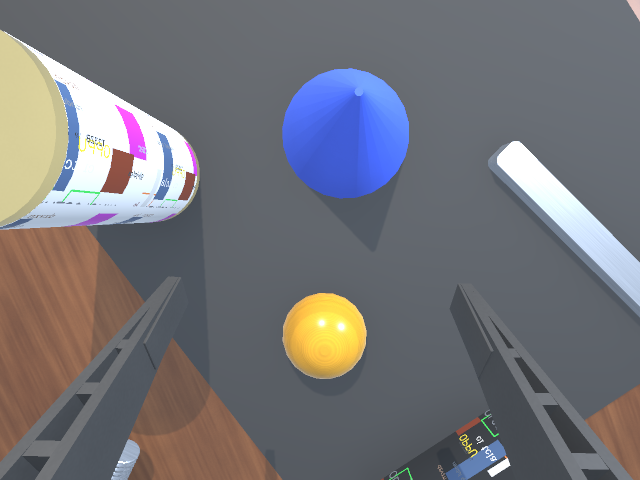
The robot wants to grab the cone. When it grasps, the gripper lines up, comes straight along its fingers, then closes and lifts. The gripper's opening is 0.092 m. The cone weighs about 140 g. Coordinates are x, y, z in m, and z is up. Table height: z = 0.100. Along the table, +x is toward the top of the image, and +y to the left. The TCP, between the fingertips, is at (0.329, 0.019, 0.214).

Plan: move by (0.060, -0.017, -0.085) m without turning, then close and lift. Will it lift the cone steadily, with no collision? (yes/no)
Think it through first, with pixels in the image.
Open fingertips: (270, 156) and (428, 159)
Their height above the table: 0.029 m
Way in: clear.
The fingers overlap it by 0.010 m from their tips.
They meet a corner or a slope.
That's too steep for friction to hold.
Answer: no

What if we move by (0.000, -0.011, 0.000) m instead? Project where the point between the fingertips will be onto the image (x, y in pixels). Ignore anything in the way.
(352, 293)

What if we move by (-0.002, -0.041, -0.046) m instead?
(404, 274)
